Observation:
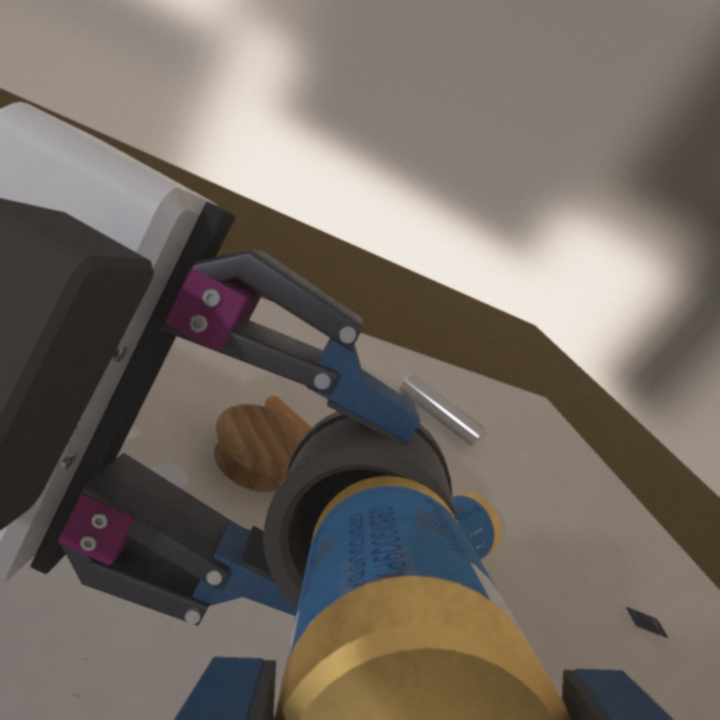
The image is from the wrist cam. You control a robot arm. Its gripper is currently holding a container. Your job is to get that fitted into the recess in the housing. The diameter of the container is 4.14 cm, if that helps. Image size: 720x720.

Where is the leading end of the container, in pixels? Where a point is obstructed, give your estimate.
(386, 548)
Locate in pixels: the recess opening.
(360, 543)
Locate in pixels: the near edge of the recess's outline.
(366, 472)
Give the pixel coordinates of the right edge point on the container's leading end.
(453, 553)
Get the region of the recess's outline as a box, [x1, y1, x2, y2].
[287, 472, 435, 612]
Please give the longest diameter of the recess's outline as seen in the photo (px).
150 px
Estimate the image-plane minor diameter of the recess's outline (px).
140 px
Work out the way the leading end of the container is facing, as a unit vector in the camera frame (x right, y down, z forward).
[-0.01, -0.03, 1.00]
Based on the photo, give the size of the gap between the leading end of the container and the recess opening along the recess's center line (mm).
2.6 mm
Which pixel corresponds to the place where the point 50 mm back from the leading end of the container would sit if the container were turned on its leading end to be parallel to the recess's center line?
(382, 681)
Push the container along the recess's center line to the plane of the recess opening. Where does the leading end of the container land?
(386, 544)
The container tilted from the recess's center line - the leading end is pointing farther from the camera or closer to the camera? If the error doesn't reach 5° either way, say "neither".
farther
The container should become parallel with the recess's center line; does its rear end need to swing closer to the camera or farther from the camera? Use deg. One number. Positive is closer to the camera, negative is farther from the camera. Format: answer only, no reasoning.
-6
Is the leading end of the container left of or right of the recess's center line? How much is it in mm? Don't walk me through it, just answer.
right, 7.3 mm
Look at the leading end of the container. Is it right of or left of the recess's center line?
right
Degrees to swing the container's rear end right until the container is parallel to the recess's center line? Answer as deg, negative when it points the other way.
-4
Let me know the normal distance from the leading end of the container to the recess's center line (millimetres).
7.3 mm
